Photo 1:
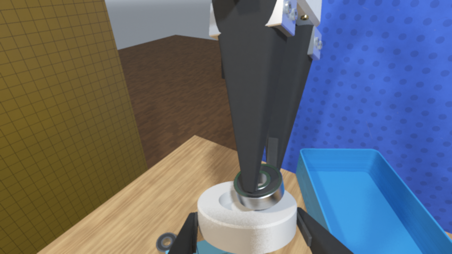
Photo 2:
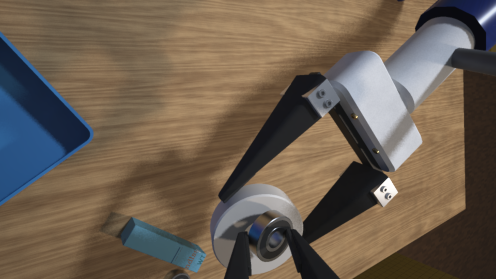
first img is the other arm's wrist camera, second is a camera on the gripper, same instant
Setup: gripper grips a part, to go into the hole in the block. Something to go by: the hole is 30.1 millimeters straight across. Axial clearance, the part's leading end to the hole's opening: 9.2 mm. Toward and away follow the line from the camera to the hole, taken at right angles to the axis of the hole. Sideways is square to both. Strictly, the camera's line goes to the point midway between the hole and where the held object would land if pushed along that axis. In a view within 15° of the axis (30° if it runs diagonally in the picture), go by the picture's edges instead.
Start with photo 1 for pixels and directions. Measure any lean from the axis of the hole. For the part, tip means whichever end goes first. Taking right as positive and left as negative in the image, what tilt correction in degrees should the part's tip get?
-11°
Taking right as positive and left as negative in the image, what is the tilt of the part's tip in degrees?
11°
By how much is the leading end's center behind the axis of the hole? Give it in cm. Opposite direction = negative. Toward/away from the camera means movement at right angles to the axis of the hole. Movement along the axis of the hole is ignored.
-0.55
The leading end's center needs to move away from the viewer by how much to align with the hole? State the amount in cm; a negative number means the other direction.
0.55
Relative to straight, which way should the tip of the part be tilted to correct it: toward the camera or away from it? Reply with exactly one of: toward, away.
toward
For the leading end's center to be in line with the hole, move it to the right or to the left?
Left
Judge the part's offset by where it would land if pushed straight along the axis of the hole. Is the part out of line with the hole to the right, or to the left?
right
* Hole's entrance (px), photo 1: (242, 199)
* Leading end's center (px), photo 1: (260, 190)
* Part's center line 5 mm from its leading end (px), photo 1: (258, 184)
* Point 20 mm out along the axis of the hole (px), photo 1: (241, 169)
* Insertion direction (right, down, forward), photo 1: [0.02, 0.99, 0.17]
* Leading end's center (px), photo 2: (266, 231)
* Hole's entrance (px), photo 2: (263, 238)
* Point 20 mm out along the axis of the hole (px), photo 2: (272, 260)
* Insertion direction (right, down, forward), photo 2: [-0.22, -0.29, 0.93]
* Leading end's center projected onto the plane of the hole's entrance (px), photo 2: (262, 223)
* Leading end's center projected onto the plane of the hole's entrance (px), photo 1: (259, 204)
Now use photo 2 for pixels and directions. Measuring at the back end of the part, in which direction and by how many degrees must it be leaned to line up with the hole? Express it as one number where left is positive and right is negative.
+22°
